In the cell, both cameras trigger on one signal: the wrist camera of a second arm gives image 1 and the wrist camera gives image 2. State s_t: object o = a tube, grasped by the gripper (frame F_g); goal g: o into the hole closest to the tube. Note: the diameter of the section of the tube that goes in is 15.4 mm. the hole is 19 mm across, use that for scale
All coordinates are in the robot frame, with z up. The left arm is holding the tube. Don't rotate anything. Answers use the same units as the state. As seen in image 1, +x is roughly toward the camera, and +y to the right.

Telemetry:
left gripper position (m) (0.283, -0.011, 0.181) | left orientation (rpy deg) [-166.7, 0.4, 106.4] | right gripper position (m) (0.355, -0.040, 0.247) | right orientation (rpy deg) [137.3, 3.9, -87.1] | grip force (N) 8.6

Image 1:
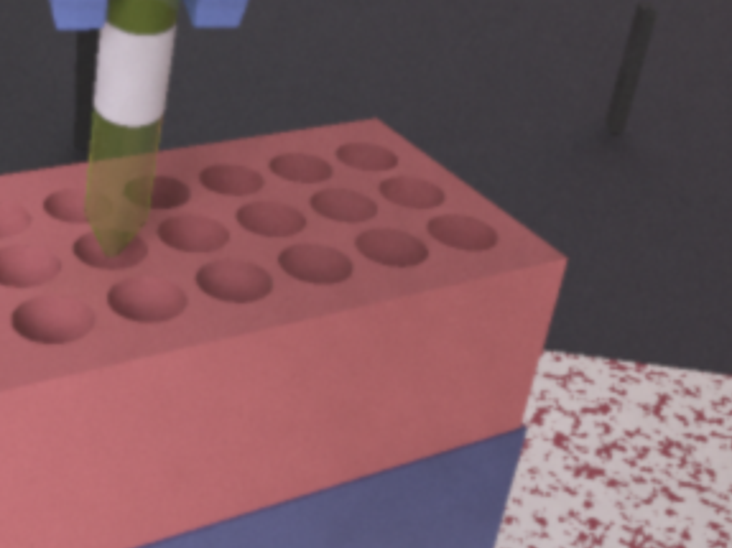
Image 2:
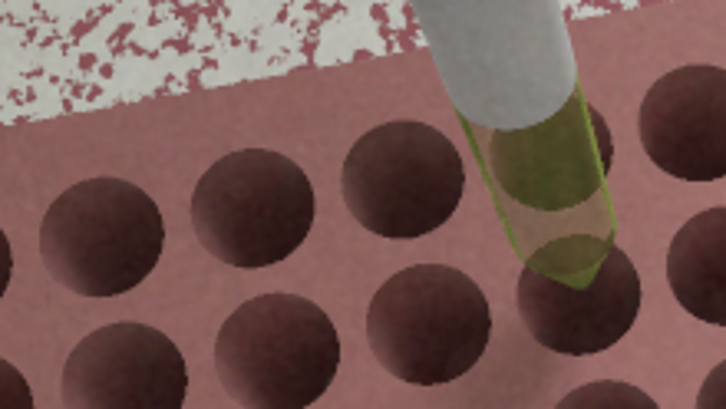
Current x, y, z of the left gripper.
(0.283, -0.011, 0.181)
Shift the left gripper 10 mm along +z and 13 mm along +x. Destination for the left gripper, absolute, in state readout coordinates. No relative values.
(0.296, -0.011, 0.191)
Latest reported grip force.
8.6 N
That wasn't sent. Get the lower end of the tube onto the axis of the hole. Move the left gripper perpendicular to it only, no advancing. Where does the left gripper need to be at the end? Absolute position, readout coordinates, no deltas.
(0.281, -0.012, 0.181)
